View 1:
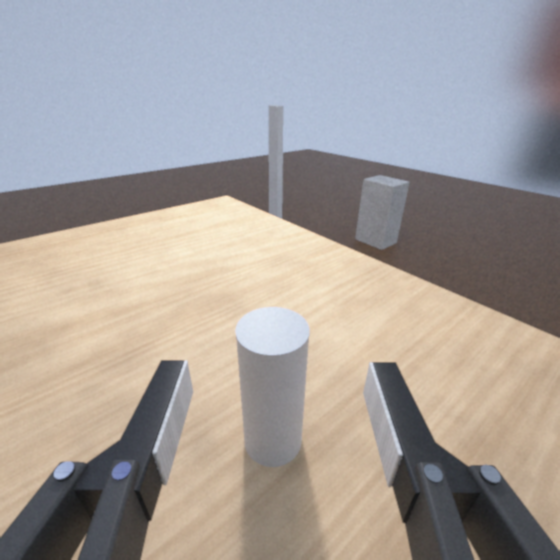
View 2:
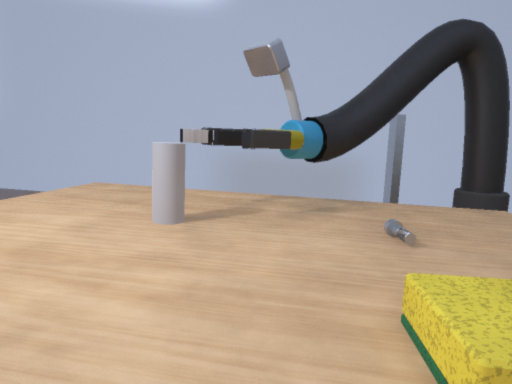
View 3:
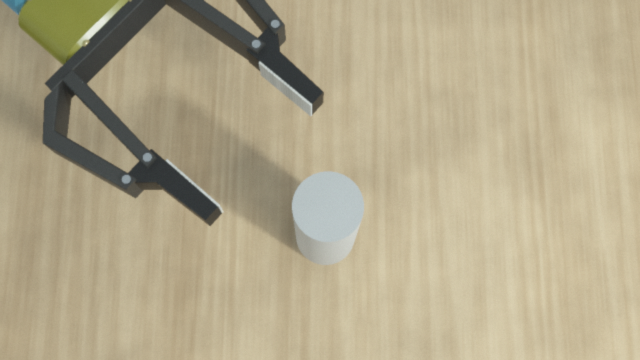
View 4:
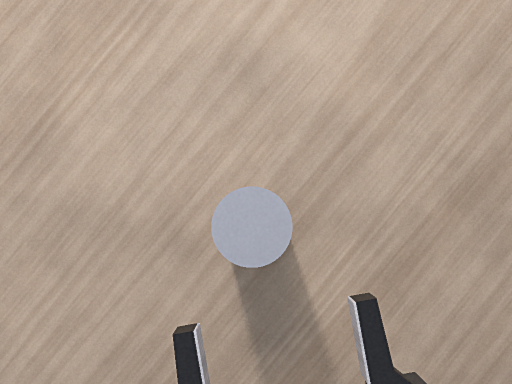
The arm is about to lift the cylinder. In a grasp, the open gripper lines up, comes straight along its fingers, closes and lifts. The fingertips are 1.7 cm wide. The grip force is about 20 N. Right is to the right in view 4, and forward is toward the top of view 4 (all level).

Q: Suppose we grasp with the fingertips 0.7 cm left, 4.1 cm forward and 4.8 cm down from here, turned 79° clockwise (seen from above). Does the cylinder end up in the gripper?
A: Yes
